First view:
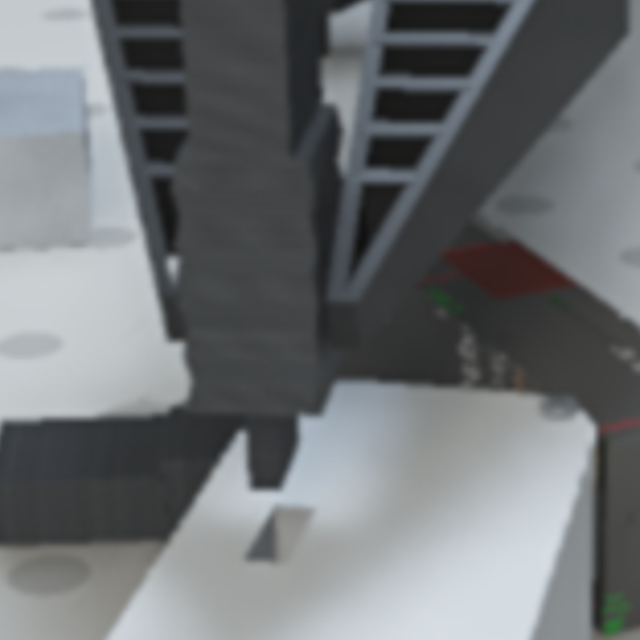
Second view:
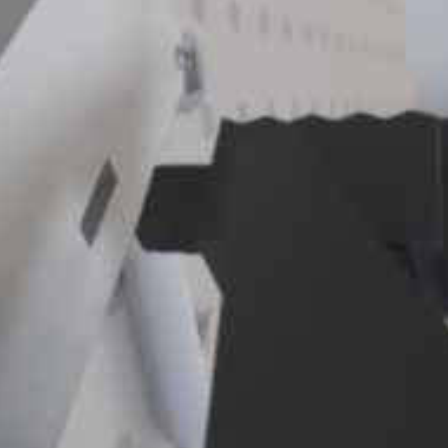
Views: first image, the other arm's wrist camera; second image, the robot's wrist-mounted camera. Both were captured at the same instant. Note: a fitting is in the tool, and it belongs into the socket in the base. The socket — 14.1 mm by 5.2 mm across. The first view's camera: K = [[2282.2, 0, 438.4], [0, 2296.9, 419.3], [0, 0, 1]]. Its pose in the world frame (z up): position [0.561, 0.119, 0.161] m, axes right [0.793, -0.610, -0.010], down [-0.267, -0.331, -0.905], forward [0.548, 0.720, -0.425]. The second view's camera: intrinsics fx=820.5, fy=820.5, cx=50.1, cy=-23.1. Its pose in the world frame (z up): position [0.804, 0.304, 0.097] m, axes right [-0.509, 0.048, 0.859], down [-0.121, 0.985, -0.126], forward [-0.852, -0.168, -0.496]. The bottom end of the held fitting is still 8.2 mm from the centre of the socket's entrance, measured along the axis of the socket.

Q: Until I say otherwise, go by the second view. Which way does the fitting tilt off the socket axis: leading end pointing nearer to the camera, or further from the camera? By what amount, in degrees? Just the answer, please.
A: 0 deg
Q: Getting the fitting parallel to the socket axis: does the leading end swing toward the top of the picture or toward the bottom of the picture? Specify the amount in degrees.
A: 0 deg
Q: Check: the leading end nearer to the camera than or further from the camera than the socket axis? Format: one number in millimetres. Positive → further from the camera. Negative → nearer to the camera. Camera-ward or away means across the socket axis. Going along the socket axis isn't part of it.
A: 0.0
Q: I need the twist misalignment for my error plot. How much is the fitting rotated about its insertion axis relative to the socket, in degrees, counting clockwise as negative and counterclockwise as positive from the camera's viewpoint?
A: 5°
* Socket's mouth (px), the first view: (280, 533)
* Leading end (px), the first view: (275, 467)
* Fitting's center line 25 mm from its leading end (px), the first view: (265, 264)
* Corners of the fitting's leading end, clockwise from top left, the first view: (268, 444), (299, 445), (281, 492), (249, 491)
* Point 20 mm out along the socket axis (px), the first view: (273, 376)
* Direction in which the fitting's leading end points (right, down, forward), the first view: [0.01, 0.91, 0.42]
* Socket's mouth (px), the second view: (99, 201)
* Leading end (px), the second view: (148, 207)
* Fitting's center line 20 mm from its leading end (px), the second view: (283, 209)
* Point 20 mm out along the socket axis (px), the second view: (224, 203)
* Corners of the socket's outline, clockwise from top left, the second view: (107, 156), (118, 179), (90, 250), (78, 226)
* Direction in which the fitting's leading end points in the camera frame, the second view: [-0.86, 0.12, 0.50]
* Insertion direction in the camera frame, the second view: [-0.86, 0.13, 0.50]
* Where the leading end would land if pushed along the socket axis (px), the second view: (99, 206)
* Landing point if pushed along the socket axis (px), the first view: (278, 531)
